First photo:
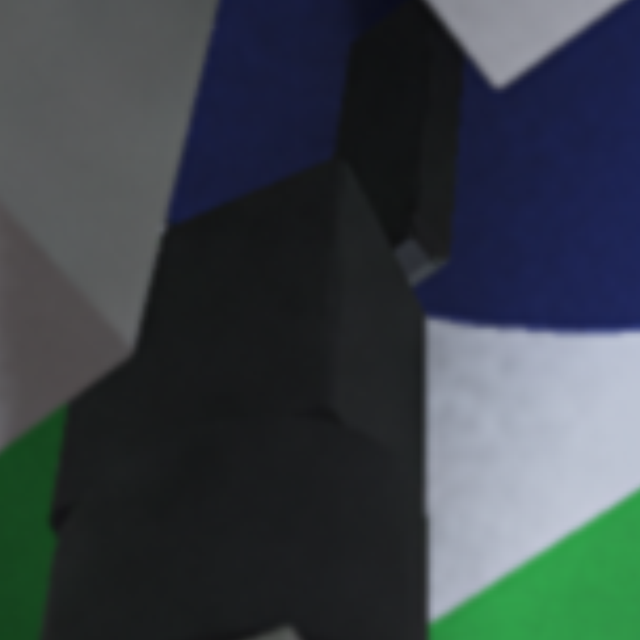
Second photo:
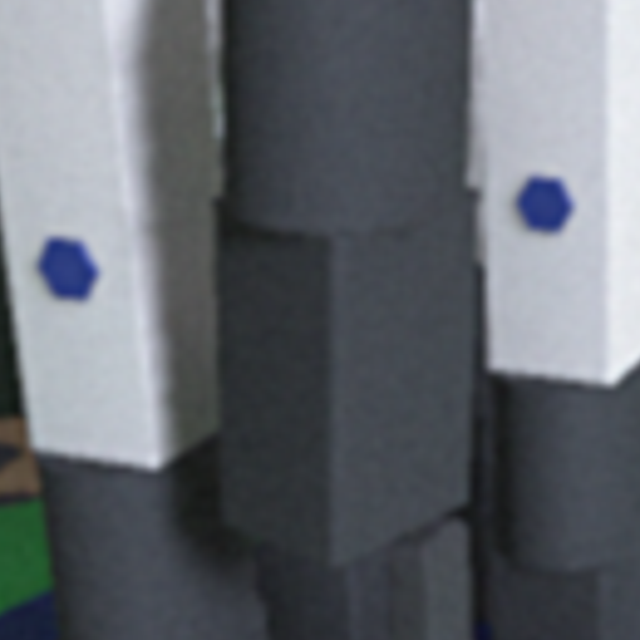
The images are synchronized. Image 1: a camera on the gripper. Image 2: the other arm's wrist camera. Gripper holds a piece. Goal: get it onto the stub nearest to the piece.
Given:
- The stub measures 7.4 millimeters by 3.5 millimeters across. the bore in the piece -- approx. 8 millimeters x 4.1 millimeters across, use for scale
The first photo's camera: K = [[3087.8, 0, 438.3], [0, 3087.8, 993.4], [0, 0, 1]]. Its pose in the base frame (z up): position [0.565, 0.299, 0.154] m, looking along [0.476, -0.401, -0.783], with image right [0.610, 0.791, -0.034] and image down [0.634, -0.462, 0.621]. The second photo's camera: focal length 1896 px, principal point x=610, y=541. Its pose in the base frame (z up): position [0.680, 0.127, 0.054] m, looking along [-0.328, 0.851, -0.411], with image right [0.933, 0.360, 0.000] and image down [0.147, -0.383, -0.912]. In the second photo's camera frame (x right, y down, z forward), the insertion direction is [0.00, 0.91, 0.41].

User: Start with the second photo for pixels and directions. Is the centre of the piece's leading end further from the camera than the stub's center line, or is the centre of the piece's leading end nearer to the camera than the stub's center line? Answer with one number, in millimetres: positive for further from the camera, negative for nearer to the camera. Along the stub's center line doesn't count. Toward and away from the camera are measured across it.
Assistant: -2.3
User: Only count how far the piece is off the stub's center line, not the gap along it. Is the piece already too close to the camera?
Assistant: Yes
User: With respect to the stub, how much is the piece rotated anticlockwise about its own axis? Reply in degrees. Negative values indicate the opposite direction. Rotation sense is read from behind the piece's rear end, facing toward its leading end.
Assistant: -13
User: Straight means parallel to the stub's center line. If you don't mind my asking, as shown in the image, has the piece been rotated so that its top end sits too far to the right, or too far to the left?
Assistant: Its top end sits 4° too far to the right.
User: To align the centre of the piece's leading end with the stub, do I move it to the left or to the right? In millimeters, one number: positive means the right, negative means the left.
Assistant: 6.1
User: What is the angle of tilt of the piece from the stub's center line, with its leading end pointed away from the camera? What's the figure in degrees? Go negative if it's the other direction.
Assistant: 3
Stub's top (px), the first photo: x=381, y=278
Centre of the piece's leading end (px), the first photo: x=260, y=292
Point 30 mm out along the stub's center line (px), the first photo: x=350, y=553
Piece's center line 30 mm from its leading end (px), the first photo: x=233, y=615
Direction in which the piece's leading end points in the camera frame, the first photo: [0.00, -0.68, 0.73]
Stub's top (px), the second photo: x=428, y=531
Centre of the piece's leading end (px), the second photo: x=346, y=513
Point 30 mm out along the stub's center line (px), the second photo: x=411, y=143
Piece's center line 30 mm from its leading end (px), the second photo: x=349, y=117
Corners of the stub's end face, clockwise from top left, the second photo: x=394, y=545, x=431, y=513, x=460, y=518, x=424, y=550
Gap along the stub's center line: 2.9 mm
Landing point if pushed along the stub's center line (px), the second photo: x=349, y=547
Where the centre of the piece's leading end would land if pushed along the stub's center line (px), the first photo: x=264, y=270
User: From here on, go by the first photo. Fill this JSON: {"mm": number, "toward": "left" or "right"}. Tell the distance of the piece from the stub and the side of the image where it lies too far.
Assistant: {"mm": 6.4, "toward": "left"}
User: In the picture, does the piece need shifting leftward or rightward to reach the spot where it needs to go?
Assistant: It needs shifting rightward.
